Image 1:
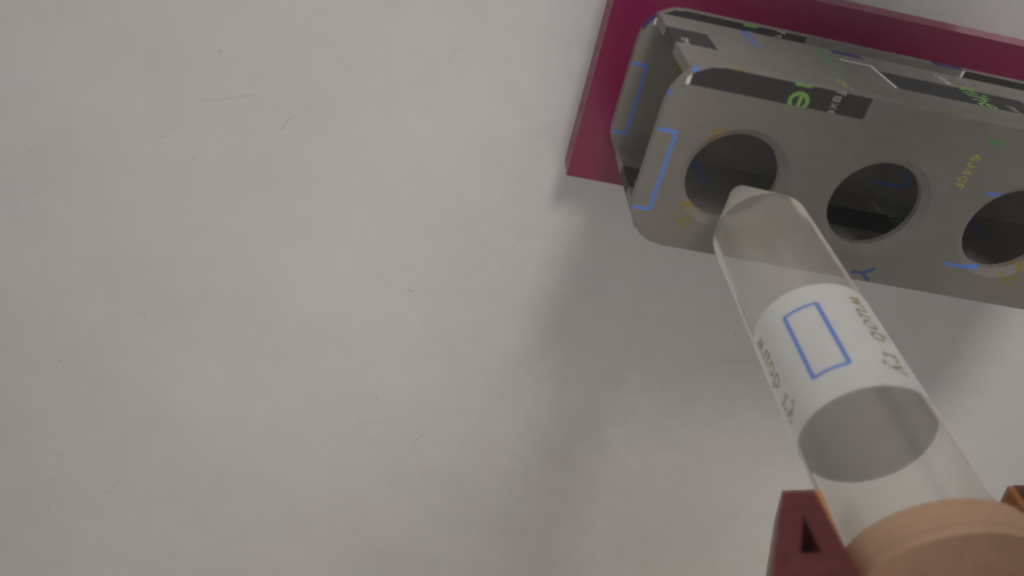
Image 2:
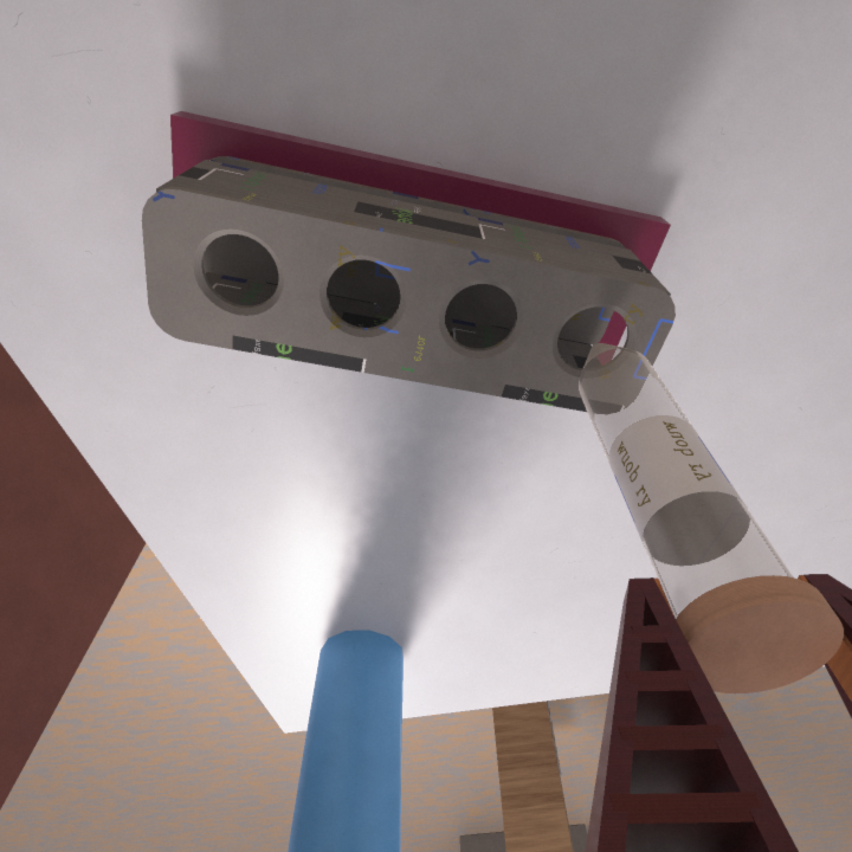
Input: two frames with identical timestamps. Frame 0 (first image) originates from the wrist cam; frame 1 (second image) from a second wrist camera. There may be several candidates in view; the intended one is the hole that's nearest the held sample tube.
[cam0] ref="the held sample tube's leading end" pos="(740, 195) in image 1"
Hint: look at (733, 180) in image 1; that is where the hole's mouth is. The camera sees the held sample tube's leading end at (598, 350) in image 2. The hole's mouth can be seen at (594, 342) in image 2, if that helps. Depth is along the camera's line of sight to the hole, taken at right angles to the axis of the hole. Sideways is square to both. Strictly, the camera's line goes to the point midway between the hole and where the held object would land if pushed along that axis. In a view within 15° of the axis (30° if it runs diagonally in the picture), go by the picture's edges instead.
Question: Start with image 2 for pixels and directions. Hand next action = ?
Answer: It's lined up and straight, so slide it straight in.
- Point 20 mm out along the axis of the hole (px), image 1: (753, 219)
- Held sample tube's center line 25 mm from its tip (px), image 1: (768, 247)
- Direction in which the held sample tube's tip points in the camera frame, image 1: [0.00, -0.57, 0.82]
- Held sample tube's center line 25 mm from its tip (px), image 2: (619, 389)
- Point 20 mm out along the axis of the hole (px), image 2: (609, 371)
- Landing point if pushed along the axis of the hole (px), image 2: (593, 341)
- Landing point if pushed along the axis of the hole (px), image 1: (733, 182)
